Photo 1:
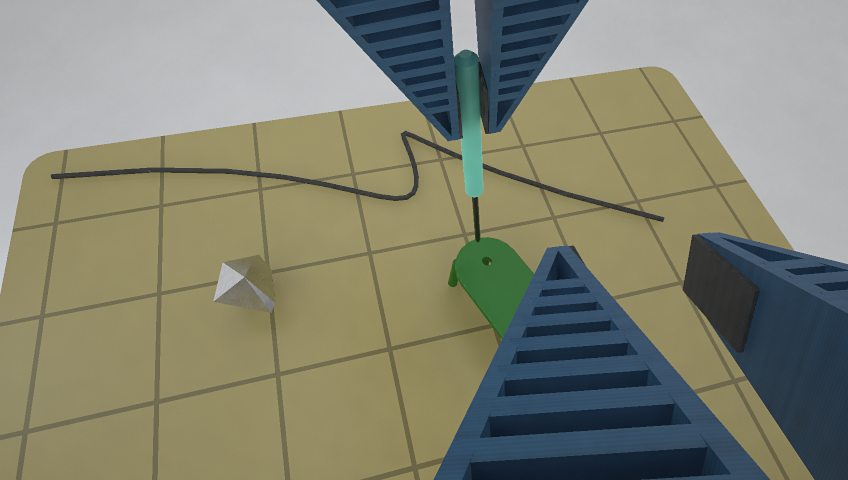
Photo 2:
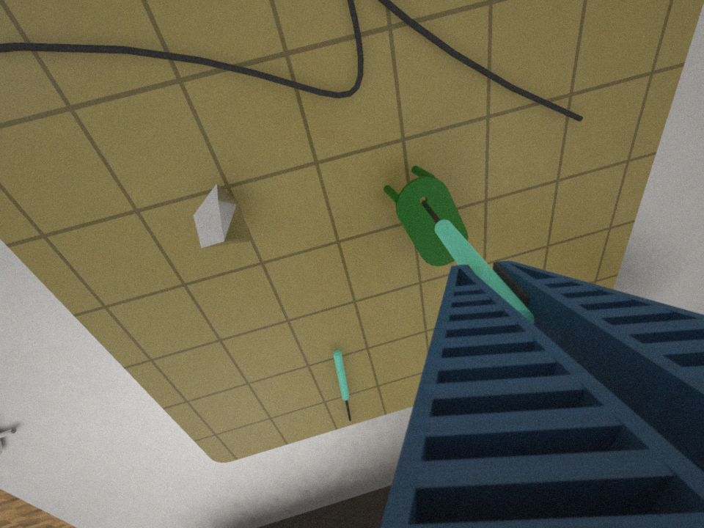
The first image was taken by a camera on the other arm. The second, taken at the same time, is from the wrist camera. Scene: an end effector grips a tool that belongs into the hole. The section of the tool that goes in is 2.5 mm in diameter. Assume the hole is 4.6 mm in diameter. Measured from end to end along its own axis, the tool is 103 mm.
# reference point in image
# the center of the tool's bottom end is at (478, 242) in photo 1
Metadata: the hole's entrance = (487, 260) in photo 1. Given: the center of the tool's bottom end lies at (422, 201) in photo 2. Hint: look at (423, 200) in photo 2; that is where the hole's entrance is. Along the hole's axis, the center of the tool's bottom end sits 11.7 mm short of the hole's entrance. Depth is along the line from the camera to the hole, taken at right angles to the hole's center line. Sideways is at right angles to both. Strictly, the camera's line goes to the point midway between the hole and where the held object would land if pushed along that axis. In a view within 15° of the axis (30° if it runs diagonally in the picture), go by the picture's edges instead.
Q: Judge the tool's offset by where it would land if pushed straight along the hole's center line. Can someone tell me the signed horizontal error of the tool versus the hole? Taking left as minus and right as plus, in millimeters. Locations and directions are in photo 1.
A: -7 mm

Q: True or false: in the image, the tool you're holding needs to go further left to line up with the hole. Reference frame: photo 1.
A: False

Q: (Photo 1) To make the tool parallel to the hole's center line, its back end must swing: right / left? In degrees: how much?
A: 10.4° right

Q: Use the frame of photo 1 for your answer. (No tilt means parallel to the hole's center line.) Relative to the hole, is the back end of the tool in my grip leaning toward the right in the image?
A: No

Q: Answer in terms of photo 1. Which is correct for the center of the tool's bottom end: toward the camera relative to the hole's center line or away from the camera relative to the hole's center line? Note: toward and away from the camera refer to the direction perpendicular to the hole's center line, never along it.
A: Away

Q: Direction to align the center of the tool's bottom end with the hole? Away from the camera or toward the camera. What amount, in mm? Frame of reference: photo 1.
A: 1 mm toward
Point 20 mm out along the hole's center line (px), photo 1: (494, 241)
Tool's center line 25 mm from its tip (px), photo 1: (476, 212)
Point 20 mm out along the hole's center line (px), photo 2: (438, 212)
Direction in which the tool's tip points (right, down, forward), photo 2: [0.01, -0.46, 0.89]
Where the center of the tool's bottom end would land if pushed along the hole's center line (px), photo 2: (414, 194)
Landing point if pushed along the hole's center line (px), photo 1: (474, 253)

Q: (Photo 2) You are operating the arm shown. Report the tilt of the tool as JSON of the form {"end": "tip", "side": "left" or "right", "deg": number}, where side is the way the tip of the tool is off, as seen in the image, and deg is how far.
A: {"end": "tip", "side": "right", "deg": 10.2}

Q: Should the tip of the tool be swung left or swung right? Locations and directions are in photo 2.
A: It should be swung left.
